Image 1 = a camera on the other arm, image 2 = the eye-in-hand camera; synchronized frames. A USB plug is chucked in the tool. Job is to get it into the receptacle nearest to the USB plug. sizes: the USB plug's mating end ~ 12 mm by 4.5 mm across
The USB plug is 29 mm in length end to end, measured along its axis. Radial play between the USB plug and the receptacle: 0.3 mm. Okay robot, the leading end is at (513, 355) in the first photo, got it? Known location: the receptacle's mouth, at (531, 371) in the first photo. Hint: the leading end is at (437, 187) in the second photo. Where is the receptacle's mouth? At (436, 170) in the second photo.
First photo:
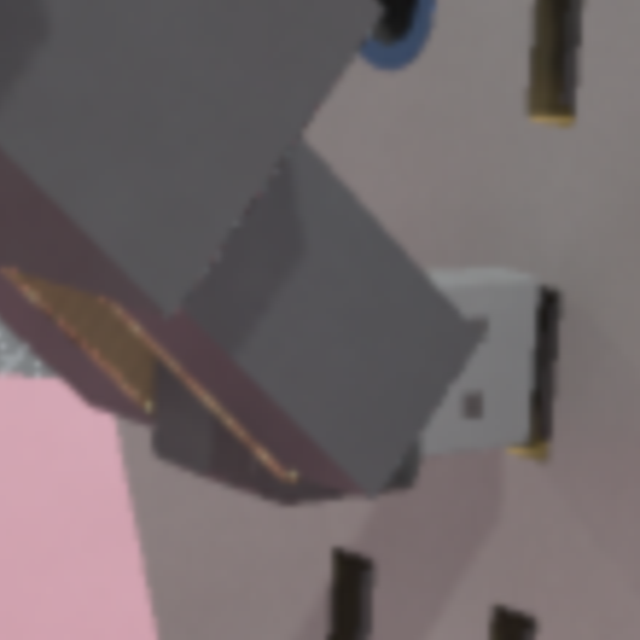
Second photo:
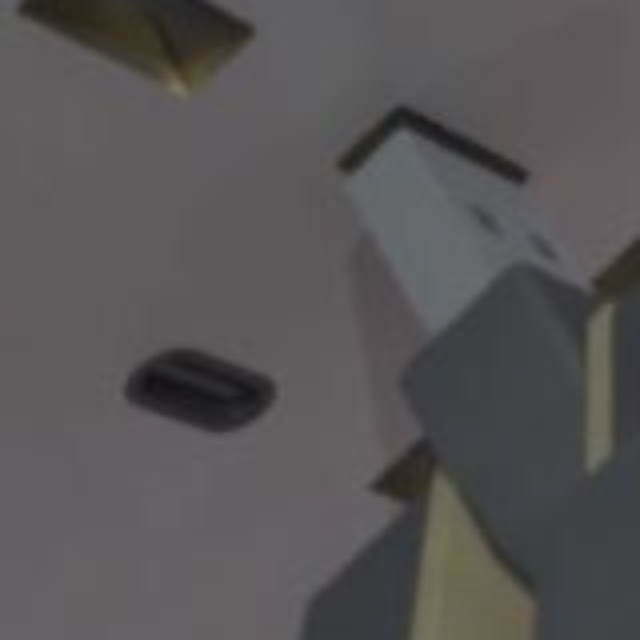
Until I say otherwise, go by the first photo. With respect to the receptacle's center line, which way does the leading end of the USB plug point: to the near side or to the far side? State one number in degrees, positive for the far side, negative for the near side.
1
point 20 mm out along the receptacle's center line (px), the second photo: (599, 456)
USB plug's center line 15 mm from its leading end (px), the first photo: (350, 372)
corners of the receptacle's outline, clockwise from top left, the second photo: (331, 166), (399, 101), (535, 173), (471, 234)
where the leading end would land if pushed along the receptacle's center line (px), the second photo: (423, 161)
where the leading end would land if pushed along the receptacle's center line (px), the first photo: (534, 353)
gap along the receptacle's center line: 2 mm

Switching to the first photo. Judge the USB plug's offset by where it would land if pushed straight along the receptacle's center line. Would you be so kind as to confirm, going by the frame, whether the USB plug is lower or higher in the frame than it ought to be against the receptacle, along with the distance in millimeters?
Higher, 1 mm

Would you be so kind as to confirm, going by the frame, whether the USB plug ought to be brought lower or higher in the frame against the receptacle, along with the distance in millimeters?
Lower, 1 mm

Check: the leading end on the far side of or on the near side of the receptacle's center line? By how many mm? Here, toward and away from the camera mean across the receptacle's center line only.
0 mm
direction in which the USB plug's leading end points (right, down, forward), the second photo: [-0.47, -0.59, 0.66]
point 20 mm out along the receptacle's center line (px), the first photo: (309, 391)
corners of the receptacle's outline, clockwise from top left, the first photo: (514, 277), (562, 290), (549, 465), (502, 450)
